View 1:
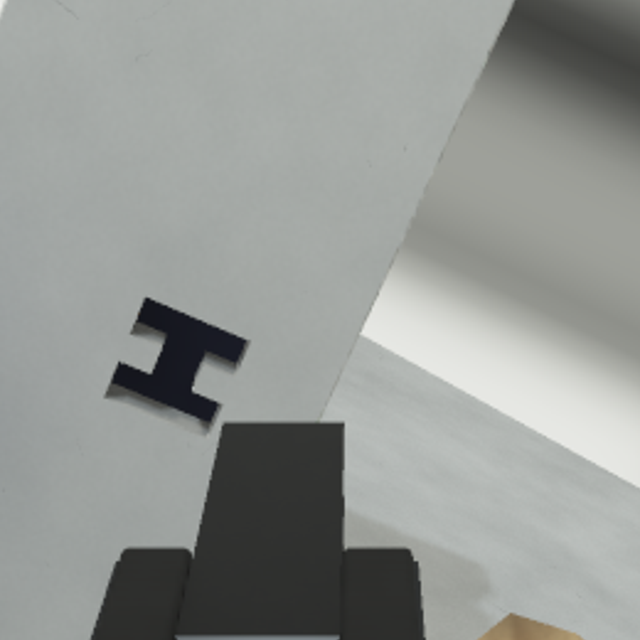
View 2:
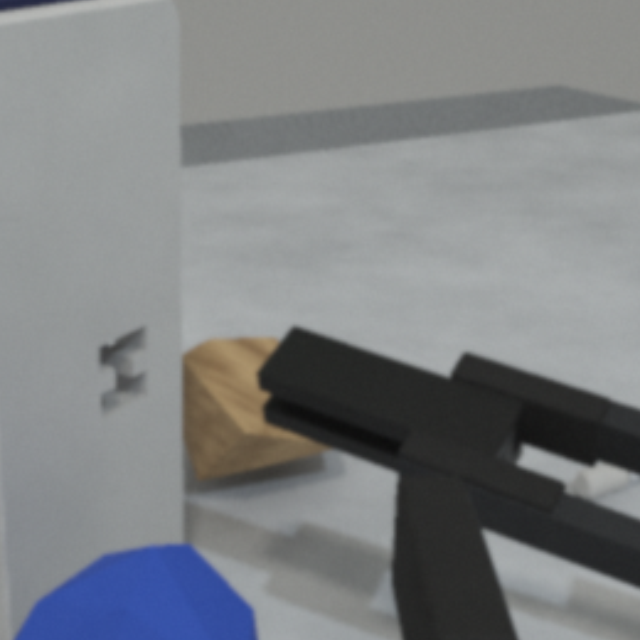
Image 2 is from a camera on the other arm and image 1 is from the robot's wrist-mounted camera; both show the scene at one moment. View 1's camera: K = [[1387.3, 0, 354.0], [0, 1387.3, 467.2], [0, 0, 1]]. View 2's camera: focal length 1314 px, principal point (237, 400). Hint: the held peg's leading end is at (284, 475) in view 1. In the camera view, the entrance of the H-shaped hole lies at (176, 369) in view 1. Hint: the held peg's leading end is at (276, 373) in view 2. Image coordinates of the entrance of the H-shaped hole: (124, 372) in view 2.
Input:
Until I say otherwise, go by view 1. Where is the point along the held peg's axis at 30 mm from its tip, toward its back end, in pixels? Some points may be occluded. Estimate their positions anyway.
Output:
(270, 608)
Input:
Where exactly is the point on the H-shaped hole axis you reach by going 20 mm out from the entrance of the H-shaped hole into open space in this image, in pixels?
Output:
(164, 413)
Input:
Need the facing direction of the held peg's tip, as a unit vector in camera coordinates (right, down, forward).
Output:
[0.00, -0.42, 0.91]
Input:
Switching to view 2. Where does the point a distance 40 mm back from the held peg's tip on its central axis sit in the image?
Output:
(472, 443)
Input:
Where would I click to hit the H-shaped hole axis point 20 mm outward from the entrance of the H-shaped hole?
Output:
(213, 394)
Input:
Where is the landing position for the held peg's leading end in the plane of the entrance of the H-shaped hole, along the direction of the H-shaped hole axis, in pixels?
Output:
(169, 348)
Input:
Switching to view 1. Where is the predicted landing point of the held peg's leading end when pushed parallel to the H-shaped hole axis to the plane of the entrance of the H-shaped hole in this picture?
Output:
(284, 415)
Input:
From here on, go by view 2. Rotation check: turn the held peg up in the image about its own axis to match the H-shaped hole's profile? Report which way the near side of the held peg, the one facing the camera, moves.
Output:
Yes
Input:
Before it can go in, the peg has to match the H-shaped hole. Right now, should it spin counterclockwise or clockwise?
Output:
clockwise
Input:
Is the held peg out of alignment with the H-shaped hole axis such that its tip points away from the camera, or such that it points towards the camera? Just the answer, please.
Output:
Towards
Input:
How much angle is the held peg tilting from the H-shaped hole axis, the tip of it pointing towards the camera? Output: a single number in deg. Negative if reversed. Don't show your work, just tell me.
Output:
+3
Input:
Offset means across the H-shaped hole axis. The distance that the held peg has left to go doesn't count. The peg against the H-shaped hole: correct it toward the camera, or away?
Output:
toward the camera
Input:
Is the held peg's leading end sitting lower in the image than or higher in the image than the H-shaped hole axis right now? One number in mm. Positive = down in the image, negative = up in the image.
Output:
-6.6
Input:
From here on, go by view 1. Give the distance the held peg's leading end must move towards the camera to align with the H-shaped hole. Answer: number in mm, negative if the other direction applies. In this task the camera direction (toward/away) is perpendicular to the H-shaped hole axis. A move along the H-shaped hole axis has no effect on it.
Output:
+4.1
